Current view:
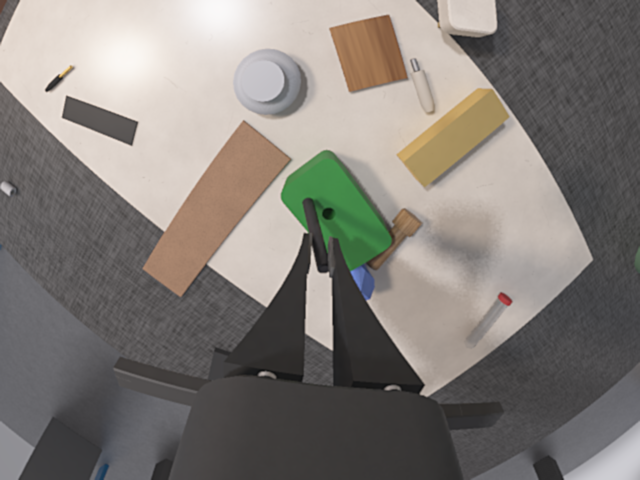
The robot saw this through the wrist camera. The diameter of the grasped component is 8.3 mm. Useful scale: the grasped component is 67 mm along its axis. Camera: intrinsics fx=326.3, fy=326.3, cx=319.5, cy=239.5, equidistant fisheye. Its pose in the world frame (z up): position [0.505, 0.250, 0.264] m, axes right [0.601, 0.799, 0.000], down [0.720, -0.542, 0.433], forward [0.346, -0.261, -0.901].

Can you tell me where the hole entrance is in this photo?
[328, 213]

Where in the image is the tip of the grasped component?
[307, 201]

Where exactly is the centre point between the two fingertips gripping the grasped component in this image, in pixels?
[320, 239]

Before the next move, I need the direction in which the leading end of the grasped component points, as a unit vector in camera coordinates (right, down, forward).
[-0.17, -0.66, 0.73]

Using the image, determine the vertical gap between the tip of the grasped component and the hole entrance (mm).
8.5 mm

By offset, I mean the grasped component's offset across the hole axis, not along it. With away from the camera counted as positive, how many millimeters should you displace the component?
12.4 mm

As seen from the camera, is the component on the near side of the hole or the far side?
near

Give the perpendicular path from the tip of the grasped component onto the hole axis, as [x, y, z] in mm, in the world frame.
[19.2, 4.5, 0.0]

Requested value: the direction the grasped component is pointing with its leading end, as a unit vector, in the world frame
[-0.32, 0.03, -0.95]

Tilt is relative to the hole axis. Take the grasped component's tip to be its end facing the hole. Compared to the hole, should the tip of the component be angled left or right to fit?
Right.

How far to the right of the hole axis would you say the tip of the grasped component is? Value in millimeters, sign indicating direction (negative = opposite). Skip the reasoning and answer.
-15.3

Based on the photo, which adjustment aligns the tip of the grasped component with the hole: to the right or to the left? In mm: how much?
right, 15.3 mm

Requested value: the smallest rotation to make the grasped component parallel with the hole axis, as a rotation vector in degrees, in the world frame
[-2, -19, 0]

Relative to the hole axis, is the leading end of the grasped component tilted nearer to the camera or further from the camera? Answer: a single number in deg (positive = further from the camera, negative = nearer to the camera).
-16

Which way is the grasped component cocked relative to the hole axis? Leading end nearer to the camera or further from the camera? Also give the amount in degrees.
nearer, 16°
